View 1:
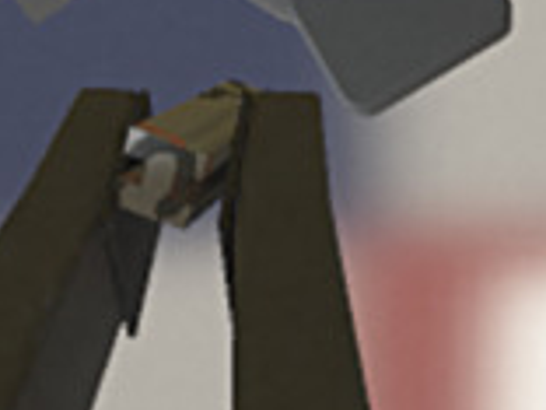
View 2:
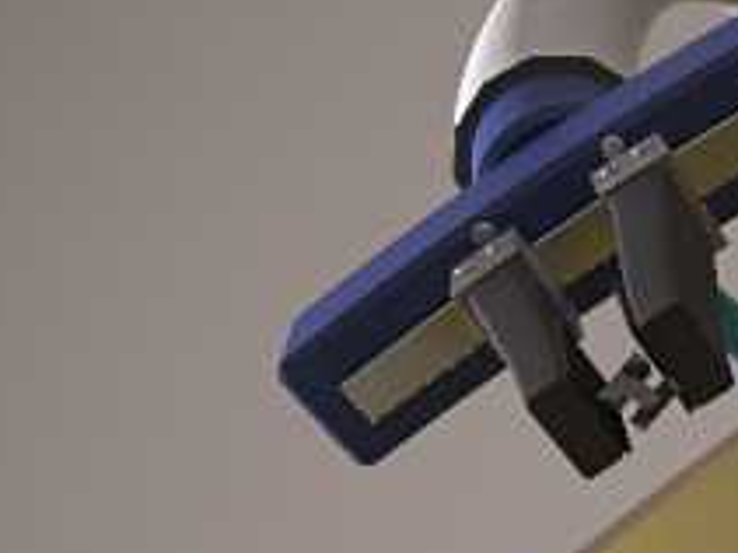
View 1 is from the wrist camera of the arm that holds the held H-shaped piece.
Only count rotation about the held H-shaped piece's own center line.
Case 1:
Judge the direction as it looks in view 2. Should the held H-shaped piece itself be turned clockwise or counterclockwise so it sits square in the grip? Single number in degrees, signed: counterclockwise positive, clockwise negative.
-18

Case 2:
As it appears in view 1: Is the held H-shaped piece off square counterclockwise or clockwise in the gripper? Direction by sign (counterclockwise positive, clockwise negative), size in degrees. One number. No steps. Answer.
-18

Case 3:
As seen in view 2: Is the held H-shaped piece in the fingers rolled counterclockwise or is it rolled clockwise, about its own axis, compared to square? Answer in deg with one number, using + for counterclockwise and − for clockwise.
18
